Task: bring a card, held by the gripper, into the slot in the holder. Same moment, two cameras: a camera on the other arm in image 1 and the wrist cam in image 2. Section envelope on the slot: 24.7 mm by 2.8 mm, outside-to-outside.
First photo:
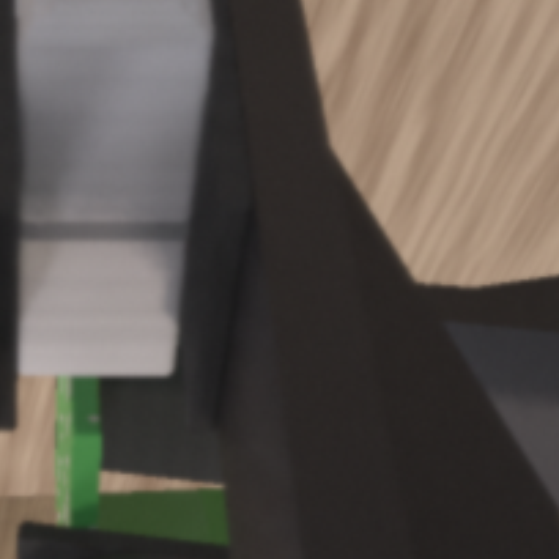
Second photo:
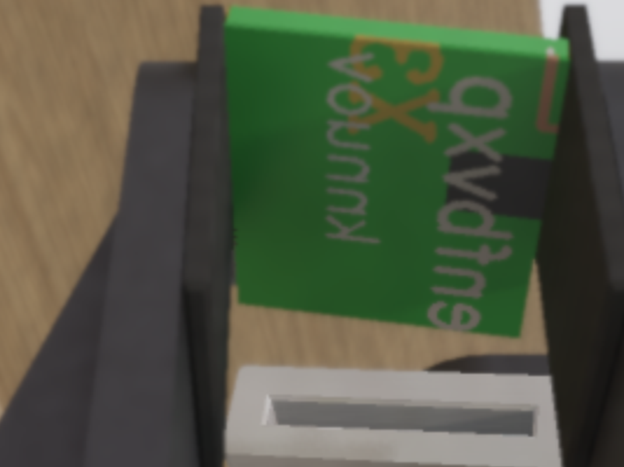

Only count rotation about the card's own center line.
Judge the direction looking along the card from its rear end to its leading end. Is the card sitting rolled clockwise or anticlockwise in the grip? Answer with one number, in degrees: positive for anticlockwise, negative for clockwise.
-9

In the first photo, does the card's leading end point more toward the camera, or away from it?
toward

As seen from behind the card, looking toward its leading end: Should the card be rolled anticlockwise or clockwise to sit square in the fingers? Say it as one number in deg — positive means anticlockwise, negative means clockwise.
9
